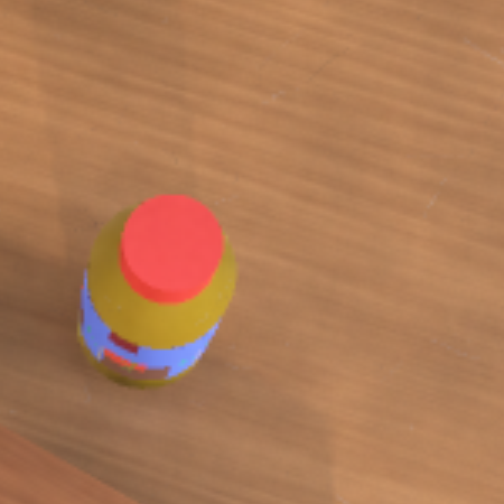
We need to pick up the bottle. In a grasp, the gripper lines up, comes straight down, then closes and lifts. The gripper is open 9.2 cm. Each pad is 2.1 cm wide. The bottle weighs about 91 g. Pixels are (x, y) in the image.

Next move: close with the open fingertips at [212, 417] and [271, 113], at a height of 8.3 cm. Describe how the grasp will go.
It slips out as the fingers close.
